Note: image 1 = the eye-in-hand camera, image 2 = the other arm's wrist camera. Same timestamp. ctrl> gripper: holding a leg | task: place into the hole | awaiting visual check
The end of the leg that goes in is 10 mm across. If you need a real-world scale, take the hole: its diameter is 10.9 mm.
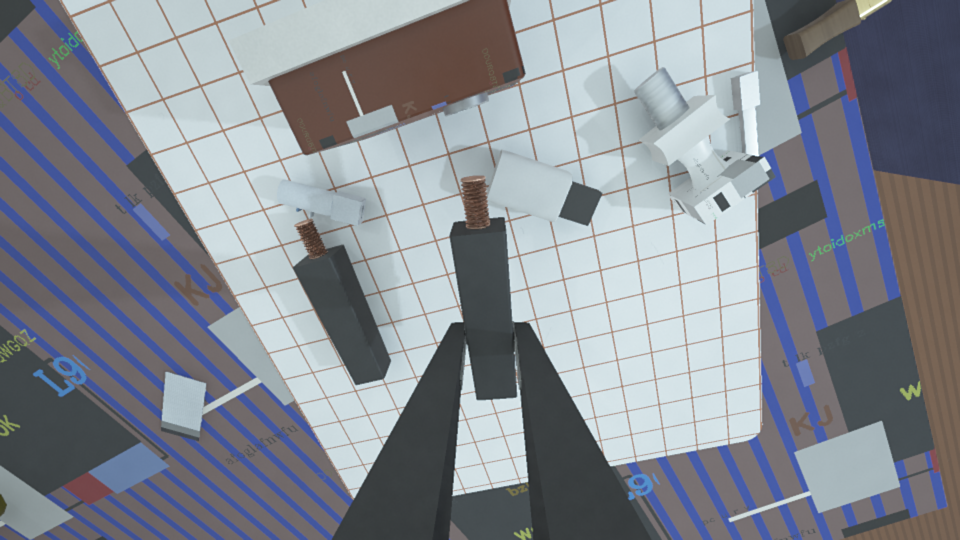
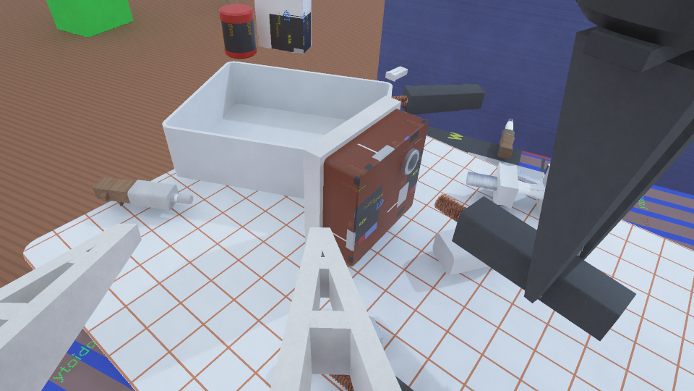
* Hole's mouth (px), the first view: (467, 109)
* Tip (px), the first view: (472, 177)
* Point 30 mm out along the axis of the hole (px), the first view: (494, 195)
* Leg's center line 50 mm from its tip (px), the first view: (486, 295)
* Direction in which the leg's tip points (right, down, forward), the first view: [-0.11, -0.92, -0.37]
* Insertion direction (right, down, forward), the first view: [-0.31, -0.88, -0.36]
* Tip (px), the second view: (439, 200)
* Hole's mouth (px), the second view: (412, 162)
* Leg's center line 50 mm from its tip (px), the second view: (519, 252)
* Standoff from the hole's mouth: 23.2 mm
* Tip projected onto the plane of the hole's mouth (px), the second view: (404, 183)
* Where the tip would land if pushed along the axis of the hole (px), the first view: (452, 114)
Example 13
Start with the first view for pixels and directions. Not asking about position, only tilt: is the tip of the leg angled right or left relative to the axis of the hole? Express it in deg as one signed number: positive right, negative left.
12
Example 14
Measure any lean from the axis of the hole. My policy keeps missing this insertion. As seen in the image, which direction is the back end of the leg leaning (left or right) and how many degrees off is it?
Left, 12 degrees
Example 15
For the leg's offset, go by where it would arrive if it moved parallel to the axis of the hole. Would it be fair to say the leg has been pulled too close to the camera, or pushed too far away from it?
pushed
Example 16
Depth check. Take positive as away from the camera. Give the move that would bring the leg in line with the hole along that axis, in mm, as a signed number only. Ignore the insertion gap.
-11.9
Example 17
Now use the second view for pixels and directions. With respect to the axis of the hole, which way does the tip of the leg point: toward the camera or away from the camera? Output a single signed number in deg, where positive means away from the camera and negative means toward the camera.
10
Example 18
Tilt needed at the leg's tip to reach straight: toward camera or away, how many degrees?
Toward, 10°
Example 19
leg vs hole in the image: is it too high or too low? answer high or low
low
